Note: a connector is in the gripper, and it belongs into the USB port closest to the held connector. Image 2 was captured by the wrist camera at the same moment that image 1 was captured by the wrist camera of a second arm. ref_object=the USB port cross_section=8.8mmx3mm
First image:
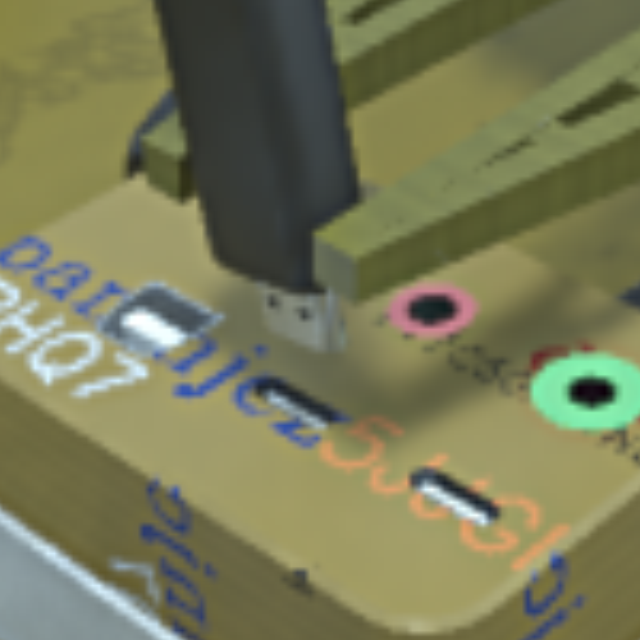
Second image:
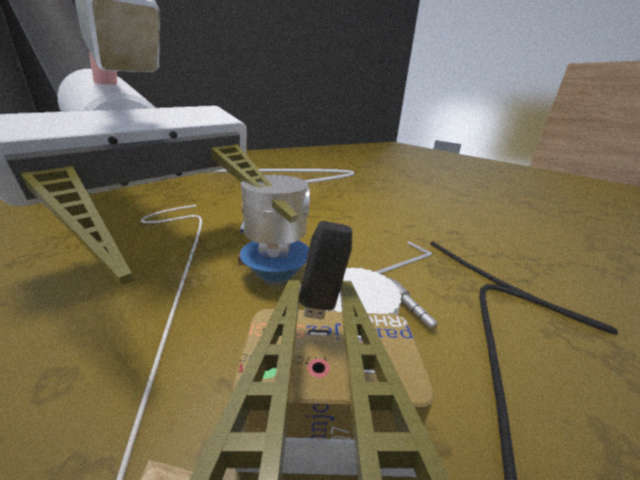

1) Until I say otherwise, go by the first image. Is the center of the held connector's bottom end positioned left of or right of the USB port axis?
Right

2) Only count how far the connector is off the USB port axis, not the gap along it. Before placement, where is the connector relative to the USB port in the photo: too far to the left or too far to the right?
It's too far to the right.

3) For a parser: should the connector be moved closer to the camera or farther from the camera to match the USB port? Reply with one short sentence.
It should be moved farther from the camera.

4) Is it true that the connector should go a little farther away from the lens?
Yes

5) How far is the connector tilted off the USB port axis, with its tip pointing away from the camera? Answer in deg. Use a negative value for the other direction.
-6

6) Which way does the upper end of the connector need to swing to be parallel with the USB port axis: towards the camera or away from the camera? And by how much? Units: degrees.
Towards, 6°
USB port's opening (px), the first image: [294, 402]
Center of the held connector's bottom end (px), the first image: [307, 336]
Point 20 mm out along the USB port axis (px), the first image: [272, 200]
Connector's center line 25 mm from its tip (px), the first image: [248, 50]
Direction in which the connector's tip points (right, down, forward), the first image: [0.16, 0.82, 0.56]
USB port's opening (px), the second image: [318, 332]
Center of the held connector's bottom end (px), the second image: [313, 316]
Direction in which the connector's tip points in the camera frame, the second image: [-0.19, 0.88, 0.44]
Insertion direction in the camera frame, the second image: [-0.05, 0.89, 0.45]
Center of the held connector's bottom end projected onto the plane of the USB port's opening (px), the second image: [312, 332]
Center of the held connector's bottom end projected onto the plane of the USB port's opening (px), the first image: [315, 413]
